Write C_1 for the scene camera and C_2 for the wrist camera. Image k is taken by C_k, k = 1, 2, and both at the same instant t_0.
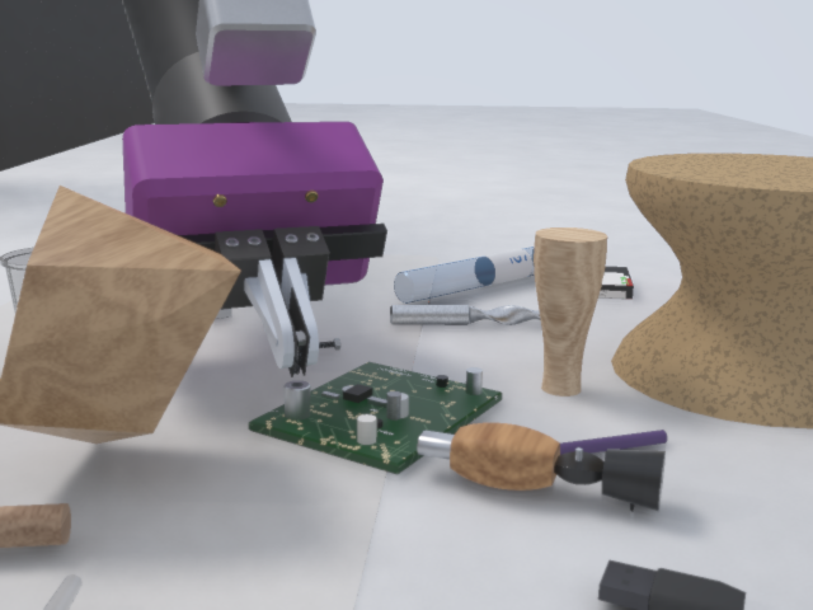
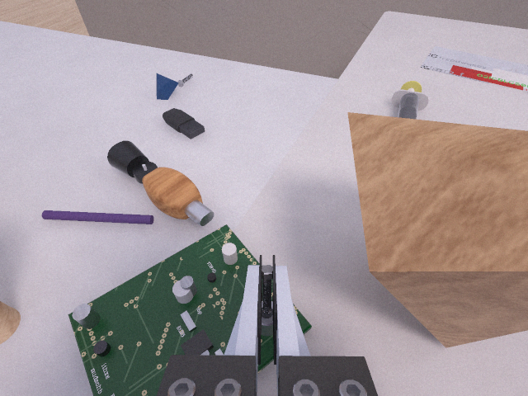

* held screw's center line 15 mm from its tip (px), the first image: (299, 340)
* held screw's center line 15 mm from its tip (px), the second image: (267, 274)
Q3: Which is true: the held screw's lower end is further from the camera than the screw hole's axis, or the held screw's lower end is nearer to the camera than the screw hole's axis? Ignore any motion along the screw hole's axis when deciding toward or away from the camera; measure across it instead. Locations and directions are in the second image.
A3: nearer
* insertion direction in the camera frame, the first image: [-0.01, 0.96, 0.28]
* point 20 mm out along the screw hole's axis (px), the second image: (266, 286)
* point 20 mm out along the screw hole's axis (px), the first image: (295, 329)
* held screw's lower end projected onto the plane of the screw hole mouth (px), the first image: (295, 383)
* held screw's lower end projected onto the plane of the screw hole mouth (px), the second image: (267, 315)
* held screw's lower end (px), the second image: (267, 310)
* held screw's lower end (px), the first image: (295, 372)
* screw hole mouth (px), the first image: (297, 384)
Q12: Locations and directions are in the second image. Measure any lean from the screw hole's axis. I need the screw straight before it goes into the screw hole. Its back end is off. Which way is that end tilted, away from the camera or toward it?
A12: Away from the camera.
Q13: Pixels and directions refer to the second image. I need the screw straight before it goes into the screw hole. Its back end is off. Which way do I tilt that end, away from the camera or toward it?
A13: Toward the camera.
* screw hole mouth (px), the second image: (266, 312)
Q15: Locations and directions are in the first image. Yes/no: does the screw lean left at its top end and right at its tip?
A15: no
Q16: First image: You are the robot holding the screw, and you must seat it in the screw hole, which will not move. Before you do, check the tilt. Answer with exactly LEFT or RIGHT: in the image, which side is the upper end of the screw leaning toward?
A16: RIGHT
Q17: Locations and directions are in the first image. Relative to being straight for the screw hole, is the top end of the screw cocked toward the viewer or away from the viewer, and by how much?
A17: Toward the viewer, 24°
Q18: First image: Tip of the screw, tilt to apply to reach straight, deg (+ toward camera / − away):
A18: 24°
